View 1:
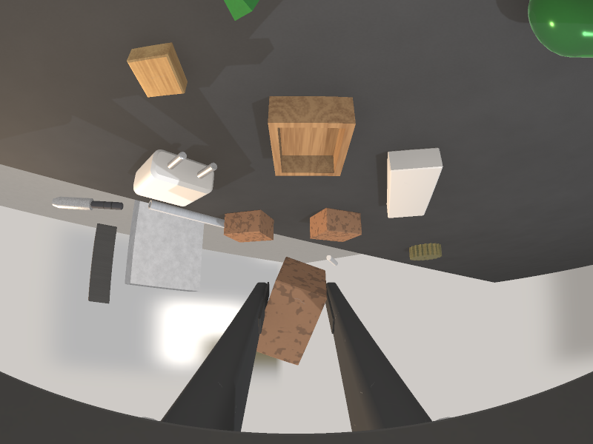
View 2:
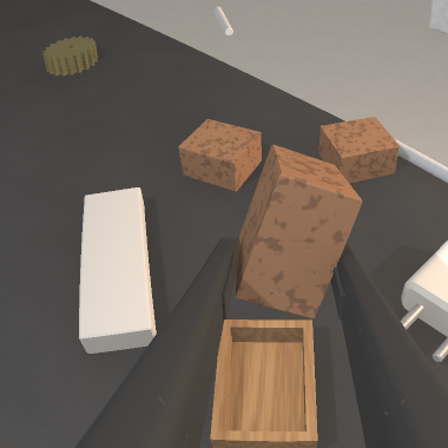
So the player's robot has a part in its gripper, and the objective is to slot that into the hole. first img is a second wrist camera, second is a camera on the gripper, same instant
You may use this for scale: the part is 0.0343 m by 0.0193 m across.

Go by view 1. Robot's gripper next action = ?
Tilt the part's back end 20° right and 25° toward the camera, pivoting on its leading end. Move the part 3 mm right. Then guide it straight in.
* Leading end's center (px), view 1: (304, 274)
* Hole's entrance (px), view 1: (309, 153)
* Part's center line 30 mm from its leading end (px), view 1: (280, 335)
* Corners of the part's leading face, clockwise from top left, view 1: (286, 256), (324, 270), (326, 297), (277, 279)
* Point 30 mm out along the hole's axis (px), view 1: (310, 215)
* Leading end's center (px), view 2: (271, 278)
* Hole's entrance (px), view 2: (265, 376)
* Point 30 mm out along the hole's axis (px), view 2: (262, 330)
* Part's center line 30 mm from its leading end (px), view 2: (310, 173)
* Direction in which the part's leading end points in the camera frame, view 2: [-0.33, 0.93, 0.14]
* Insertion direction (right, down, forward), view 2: [0.00, 0.82, 0.57]
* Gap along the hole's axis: 55 mm
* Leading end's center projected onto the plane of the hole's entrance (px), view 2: (273, 376)
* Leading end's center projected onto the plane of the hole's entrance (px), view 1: (303, 153)
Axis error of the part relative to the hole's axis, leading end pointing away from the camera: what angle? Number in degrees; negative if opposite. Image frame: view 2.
-25
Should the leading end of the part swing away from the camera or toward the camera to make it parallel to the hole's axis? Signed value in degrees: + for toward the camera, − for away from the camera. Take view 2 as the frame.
-25
